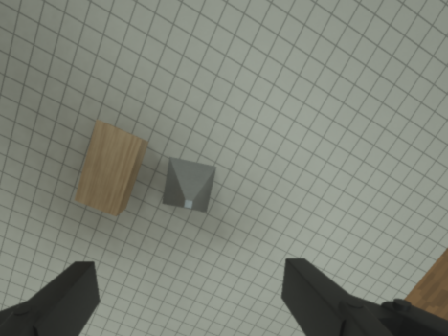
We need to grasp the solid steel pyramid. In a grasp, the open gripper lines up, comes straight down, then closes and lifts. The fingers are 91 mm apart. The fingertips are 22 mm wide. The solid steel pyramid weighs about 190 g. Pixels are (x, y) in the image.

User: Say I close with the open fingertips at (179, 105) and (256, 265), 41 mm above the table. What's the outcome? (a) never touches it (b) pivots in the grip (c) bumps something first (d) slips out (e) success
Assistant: d
